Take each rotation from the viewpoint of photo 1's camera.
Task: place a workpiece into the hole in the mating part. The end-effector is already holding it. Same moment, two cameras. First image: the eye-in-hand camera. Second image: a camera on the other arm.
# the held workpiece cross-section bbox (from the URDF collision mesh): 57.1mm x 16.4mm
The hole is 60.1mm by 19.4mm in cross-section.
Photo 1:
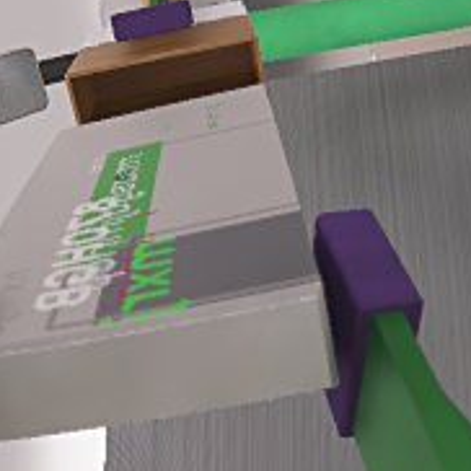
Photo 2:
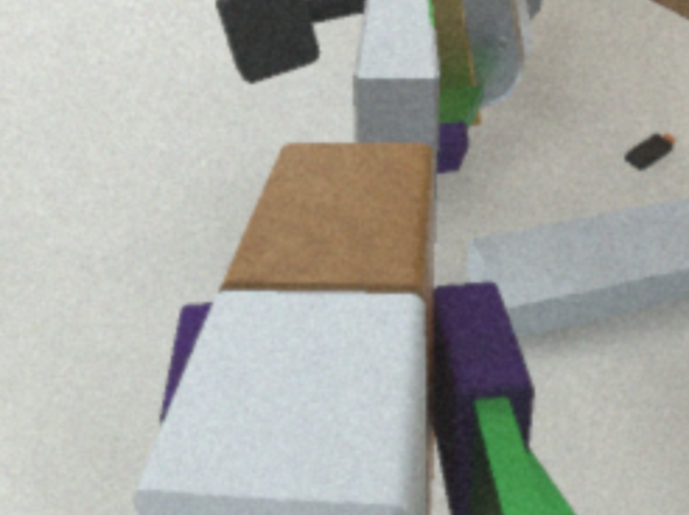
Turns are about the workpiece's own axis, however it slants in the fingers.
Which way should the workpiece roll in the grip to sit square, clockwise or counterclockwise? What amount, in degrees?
11° clockwise
